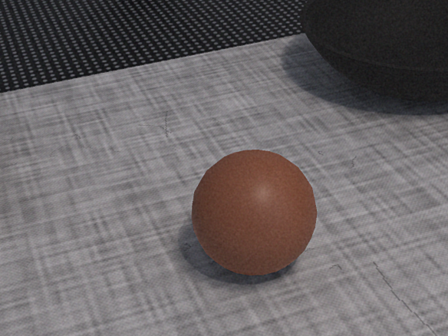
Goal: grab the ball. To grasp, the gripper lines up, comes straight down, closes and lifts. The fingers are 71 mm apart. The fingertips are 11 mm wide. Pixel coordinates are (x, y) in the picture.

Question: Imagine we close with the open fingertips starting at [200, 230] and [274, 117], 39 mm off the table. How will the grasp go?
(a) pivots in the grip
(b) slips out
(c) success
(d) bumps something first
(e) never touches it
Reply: b
